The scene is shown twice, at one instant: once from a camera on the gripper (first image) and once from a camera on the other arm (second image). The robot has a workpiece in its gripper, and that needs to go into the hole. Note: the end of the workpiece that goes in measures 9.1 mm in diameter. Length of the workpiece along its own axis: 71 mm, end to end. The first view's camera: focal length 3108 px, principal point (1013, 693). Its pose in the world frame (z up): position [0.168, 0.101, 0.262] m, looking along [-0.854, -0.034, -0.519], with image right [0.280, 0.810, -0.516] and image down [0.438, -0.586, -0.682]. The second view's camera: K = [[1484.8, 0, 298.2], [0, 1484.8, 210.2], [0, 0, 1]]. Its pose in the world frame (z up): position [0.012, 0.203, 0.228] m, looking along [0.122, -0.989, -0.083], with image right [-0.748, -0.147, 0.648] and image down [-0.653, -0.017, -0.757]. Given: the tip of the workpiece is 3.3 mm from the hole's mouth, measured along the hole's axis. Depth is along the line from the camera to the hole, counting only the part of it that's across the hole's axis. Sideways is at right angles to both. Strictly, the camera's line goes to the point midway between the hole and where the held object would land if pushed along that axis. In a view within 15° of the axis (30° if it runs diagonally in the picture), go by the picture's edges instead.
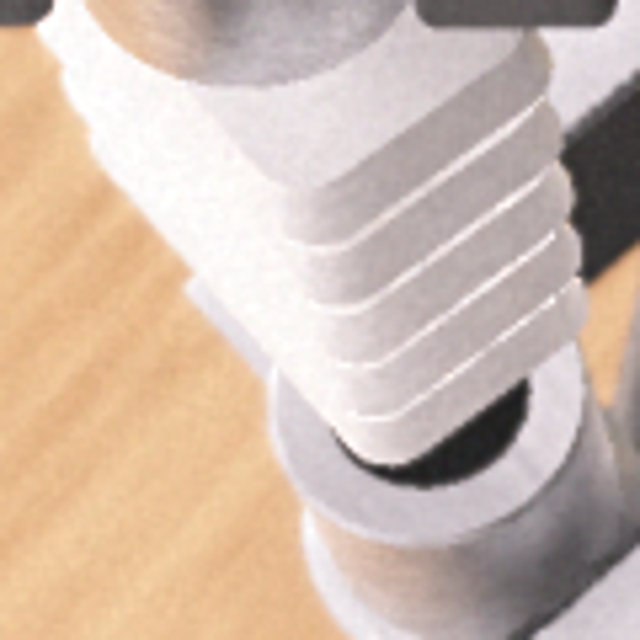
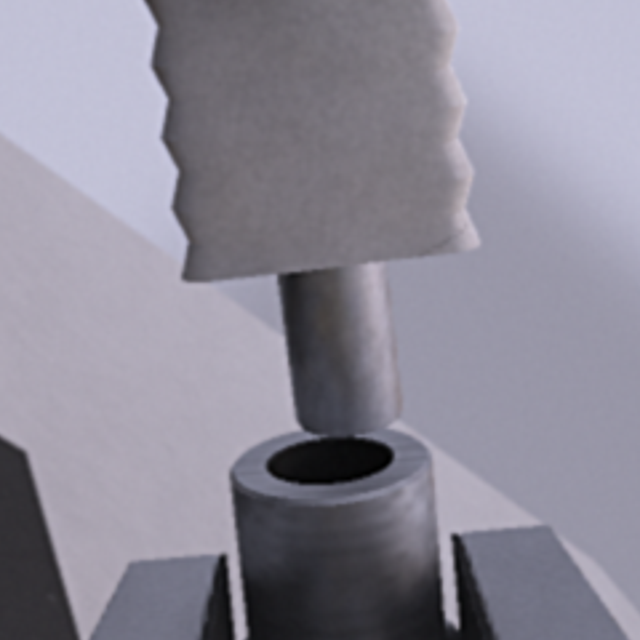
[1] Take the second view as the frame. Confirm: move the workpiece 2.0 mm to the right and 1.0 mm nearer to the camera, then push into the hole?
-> Not yet. That move goes the wrong way. Move the workpiece 2.0 mm to the left and 1.0 mm nearer to the camera. Then slide it straight in.
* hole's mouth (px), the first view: (428, 393)
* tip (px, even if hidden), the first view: (380, 353)
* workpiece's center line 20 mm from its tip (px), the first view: (324, 172)
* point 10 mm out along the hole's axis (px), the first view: (397, 313)
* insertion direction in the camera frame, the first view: [-0.02, 0.31, 0.95]
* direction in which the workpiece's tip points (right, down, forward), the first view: [-0.06, 0.31, 0.95]
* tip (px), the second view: (349, 416)
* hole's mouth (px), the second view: (330, 459)
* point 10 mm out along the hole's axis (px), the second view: (319, 346)
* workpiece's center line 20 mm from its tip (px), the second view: (321, 186)
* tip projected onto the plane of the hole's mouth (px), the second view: (353, 453)
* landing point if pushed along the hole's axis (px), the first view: (391, 379)
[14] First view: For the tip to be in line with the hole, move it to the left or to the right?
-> right
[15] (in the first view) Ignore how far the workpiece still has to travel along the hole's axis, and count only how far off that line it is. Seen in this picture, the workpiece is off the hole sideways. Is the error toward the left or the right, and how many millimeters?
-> Toward the left, 1.5 mm
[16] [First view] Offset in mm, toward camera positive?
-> -1.6 mm
